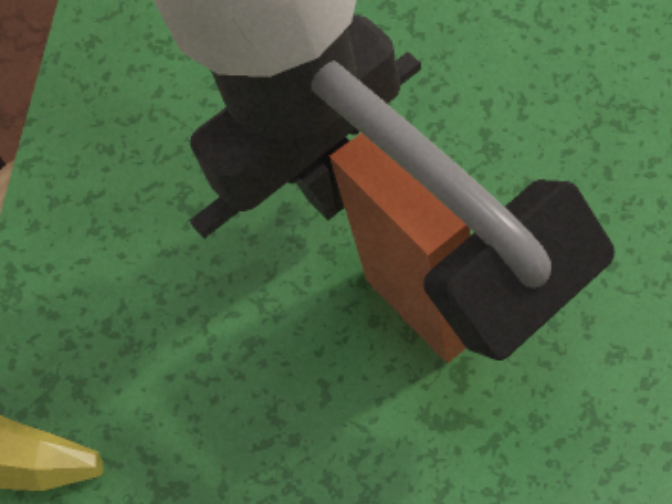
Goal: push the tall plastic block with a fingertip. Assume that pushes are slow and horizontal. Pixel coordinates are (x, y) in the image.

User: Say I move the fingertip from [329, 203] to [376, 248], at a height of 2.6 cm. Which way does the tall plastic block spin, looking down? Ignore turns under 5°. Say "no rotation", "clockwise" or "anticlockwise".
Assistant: no rotation
